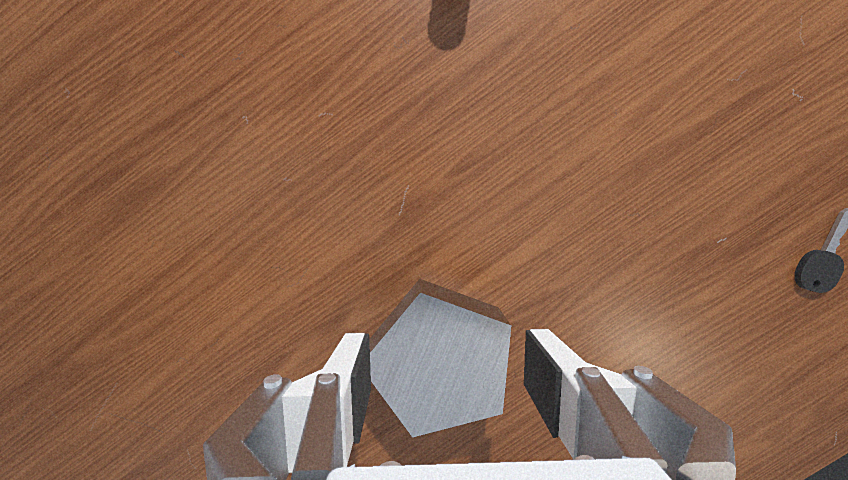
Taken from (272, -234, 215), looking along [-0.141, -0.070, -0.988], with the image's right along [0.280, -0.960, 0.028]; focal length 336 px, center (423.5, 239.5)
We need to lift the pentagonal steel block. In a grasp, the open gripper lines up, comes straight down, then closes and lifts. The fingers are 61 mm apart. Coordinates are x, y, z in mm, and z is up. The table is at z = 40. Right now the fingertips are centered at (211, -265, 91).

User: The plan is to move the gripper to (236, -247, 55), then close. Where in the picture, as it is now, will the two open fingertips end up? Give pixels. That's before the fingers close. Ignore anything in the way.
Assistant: (356, 267) and (481, 265)

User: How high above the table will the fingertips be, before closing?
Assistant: 15 mm

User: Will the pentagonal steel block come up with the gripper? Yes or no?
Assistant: No

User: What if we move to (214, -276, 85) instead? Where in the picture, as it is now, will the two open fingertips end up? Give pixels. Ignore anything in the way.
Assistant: (399, 352) and (545, 349)

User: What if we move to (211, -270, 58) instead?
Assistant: (388, 328) and (511, 326)

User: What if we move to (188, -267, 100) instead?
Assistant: (357, 427) and (517, 422)

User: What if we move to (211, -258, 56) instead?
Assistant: (365, 320) and (487, 318)
